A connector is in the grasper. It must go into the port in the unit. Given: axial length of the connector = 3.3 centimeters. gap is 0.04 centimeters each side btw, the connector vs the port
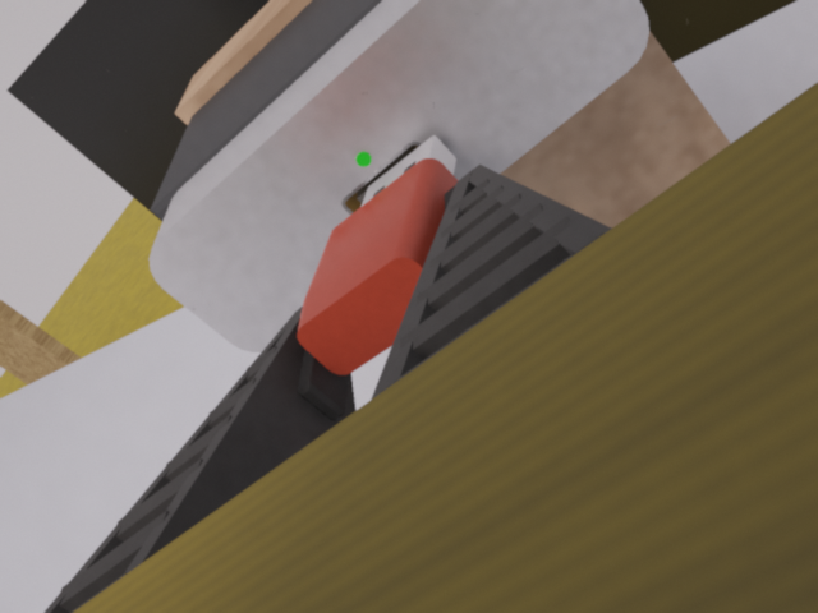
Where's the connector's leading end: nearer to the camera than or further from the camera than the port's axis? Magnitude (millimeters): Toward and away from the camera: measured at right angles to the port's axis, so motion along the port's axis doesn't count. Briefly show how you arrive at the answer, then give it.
Leading end at [411, 173], port at [391, 186]
Gap along the axis ≈ 1.2 mm
Pushed straight in, it lands at [411, 169]
Its miss has a component of 14.7 px nearer to the camera
Scale that way ≈ 6.97 px/mm
Offset = 14.7 / 6.97 = 2.1 mm
Answer: 2.1 mm nearer
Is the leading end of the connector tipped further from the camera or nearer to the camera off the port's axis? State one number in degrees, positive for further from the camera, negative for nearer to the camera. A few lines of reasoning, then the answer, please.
If it were straight, the connector would be seen about 24° from end-on
It's seen about 26° from end-on
Its rear end leans 26 - 24 = 2° further from the camera, so its leading end points nearer to the camera
Answer: -2
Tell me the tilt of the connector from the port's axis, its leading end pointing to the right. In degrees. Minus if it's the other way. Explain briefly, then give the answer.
Leading end at [411, 173]
30 mm back along its center line: [376, 300]
If it were straight, that would be at [427, 293]
The difference has a component of 51.9 px to the left
At about 9.8 px/mm, that's 51.9 / 9.8 = 5.3 mm
Its rear end leans asin(5.3 / 30) = 10° that way, so its leading end points to the right
Answer: 10
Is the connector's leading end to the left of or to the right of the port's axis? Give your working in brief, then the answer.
Leading end at [411, 173], port at [391, 186]
Gap along the axis ≈ 1.2 mm
Pushed straight in, it lands at [411, 169]
Its miss has a component of 21.3 px to the right
Scale that way ≈ 7.56 px/mm
Offset = 21.3 / 7.56 = 2.8 mm
Answer: Right
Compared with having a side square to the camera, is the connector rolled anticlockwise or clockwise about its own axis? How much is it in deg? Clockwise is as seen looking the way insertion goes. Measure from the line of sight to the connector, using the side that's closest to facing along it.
34° clockwise
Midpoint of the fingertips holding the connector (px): [398, 257]
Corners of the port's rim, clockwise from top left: [343, 203], [414, 142], [440, 170], [369, 228]
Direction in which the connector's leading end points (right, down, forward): [0.12, -0.56, 0.82]
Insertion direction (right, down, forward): [-0.05, -0.53, 0.84]
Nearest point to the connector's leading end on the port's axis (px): [391, 190]
